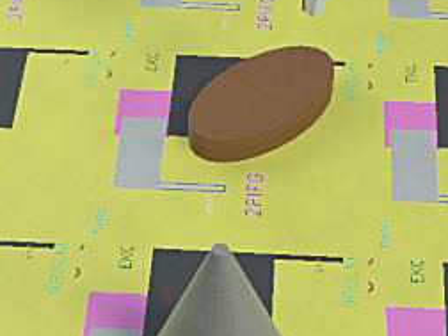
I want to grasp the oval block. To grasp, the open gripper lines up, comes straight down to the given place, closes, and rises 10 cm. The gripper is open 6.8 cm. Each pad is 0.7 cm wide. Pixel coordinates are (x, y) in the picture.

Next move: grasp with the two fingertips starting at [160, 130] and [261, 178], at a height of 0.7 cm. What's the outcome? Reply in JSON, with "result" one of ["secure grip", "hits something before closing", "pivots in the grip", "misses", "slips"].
{"result": "slips"}
